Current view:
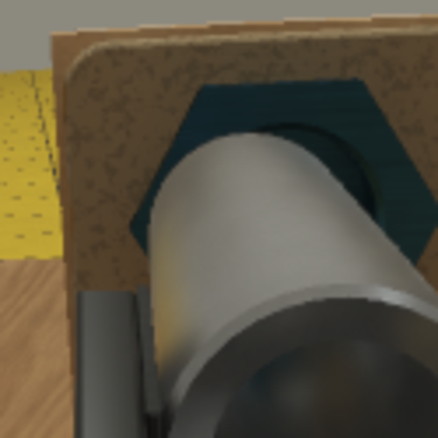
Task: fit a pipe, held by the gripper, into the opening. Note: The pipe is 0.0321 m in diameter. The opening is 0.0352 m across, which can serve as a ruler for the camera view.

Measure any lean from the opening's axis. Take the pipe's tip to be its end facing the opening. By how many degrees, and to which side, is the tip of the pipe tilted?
2.0° to the right
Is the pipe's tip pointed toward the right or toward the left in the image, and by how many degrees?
Toward the right, 2.0°
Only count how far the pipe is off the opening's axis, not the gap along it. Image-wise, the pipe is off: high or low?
High
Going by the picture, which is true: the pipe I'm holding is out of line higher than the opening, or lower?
higher
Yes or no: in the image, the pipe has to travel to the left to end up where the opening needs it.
No
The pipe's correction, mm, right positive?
12.7 mm
